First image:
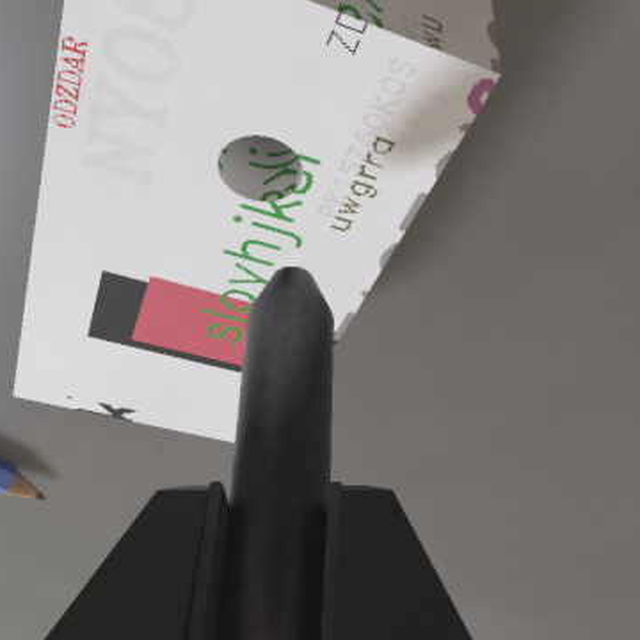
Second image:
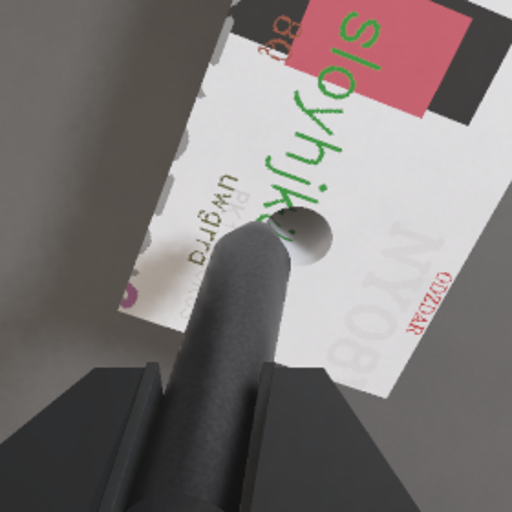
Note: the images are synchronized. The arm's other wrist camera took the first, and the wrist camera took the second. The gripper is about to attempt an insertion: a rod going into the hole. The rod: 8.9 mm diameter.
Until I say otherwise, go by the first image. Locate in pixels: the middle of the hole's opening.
(260, 169)

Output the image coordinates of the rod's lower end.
(293, 280)

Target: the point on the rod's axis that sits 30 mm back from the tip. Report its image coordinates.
(277, 542)

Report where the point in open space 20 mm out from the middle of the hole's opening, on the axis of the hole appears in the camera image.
(240, 310)

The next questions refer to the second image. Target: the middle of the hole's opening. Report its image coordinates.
(297, 236)

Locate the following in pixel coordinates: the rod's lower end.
(257, 237)

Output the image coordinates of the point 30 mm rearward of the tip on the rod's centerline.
(209, 422)

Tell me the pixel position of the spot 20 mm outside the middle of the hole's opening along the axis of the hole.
(284, 336)

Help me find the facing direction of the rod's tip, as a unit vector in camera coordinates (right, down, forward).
[0.02, -0.43, 0.90]

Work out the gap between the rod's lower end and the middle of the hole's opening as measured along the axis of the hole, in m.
0.0102 m

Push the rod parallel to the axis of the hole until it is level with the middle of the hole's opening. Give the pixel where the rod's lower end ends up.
(266, 193)

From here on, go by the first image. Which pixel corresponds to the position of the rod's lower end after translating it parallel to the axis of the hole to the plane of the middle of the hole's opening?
(299, 214)

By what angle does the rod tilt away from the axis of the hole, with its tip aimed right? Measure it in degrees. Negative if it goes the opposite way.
-2

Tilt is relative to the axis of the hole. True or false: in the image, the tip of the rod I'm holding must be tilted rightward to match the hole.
True

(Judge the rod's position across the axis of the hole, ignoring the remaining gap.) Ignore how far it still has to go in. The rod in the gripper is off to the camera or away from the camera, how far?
Away from the camera, 5.7 mm.

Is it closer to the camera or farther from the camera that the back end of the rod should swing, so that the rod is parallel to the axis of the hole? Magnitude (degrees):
Closer, 1 degree

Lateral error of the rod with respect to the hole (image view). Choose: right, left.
Right

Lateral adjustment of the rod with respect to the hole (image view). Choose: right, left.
Left
